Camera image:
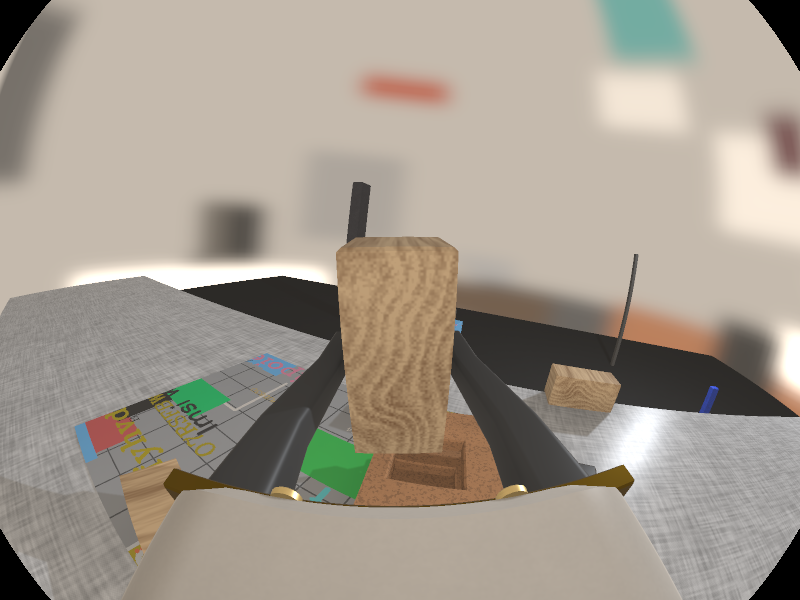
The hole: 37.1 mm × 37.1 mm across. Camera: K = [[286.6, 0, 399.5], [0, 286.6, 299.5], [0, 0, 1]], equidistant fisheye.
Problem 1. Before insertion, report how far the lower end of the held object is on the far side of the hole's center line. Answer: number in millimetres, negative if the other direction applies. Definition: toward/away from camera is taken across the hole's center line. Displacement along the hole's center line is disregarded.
-3.3
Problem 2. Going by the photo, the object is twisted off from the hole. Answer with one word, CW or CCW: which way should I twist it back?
CW
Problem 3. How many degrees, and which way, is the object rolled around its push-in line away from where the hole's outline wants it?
10° counterclockwise.
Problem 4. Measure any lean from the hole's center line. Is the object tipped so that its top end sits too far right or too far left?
left
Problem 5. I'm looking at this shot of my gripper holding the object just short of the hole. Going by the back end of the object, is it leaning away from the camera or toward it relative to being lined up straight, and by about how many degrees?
Toward the camera, 7°
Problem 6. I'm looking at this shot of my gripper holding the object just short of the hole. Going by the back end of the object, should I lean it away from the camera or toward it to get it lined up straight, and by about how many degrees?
Away from the camera, 7°
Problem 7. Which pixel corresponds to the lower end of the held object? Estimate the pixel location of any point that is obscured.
[398, 427]
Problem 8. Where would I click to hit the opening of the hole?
[429, 458]
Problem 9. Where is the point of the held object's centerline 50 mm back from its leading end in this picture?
[397, 332]
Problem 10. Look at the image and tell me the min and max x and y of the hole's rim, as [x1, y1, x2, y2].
[386, 432, 464, 488]
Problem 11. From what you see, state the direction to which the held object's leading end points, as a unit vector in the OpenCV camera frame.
[0.00, 0.95, 0.30]
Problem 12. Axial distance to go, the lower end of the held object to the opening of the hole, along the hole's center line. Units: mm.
20.3 mm
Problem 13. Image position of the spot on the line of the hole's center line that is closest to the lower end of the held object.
[435, 429]
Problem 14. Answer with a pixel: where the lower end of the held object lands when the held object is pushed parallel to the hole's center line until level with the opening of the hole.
[394, 457]
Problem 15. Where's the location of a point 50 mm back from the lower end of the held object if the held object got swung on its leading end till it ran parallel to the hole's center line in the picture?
[411, 328]
